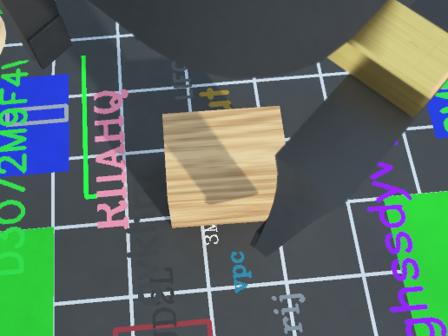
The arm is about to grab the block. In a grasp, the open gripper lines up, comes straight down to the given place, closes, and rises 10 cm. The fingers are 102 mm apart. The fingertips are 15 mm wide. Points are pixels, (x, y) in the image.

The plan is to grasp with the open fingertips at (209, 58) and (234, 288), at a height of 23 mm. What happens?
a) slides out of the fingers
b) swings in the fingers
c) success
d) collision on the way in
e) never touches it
c
